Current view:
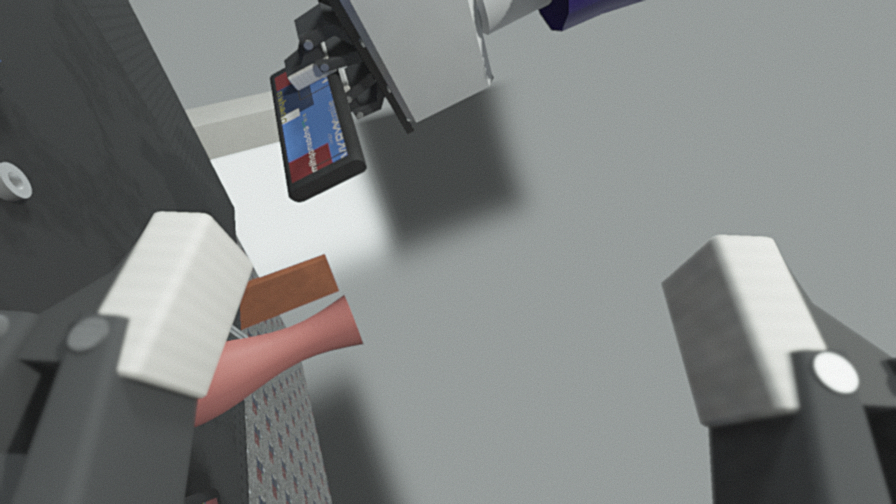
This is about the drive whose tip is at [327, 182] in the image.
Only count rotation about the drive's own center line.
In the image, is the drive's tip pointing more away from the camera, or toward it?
toward
